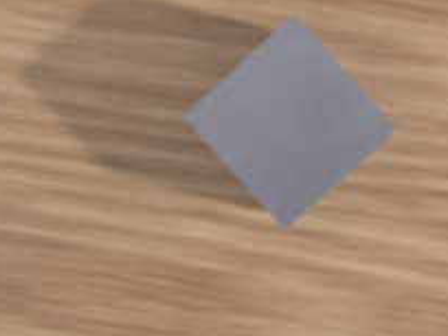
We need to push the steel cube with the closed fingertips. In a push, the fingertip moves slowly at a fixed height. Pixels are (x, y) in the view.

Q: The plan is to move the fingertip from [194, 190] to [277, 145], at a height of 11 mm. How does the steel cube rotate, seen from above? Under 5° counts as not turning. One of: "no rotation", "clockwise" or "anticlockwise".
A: no rotation
